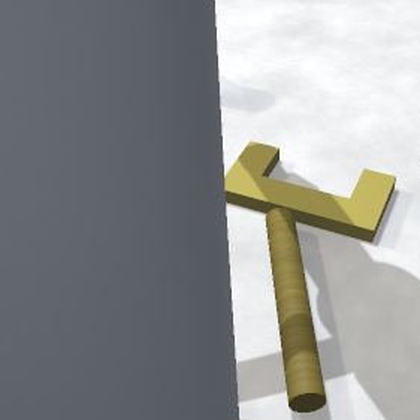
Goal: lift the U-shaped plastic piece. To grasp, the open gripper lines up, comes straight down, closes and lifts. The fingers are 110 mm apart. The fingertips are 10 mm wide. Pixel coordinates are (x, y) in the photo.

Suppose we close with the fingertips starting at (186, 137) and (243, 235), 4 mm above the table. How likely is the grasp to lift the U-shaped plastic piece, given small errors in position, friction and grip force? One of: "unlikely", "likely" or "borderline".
unlikely
